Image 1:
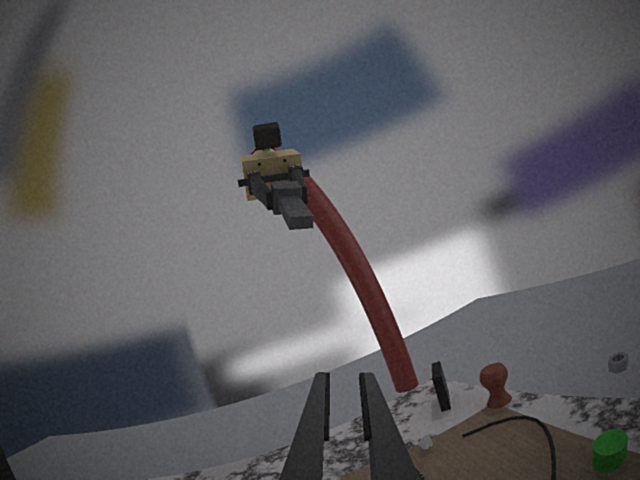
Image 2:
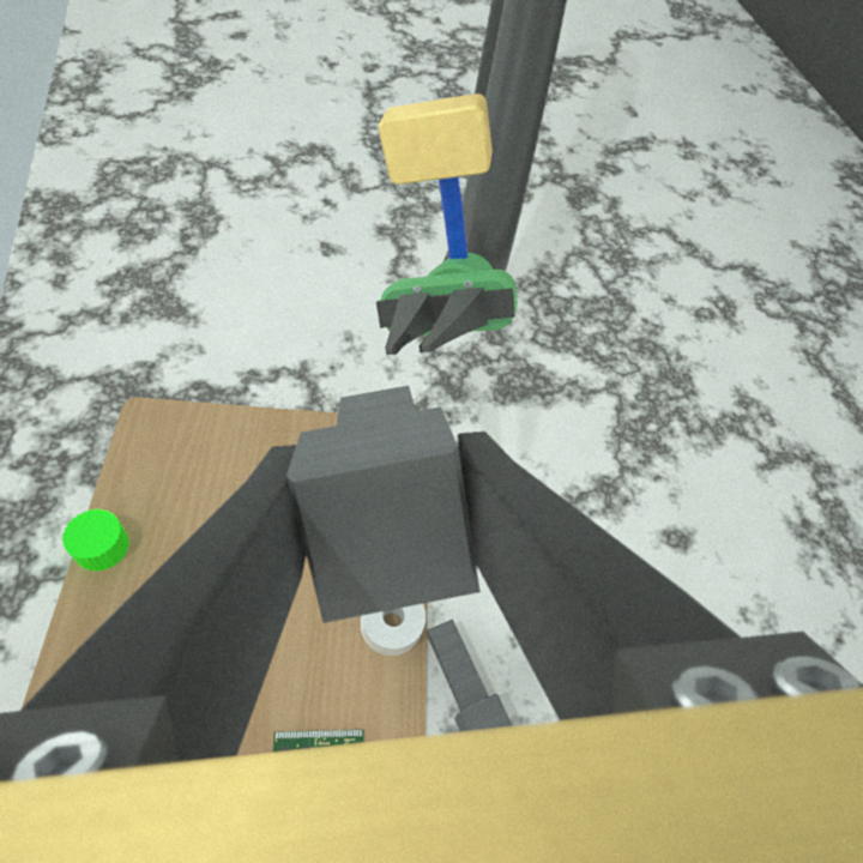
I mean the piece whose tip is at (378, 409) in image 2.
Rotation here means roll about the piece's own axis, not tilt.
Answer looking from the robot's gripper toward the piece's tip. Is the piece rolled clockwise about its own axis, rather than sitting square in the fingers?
No
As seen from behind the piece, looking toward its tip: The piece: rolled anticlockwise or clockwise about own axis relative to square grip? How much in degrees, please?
Anticlockwise, 7°
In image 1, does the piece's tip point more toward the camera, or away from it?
Toward
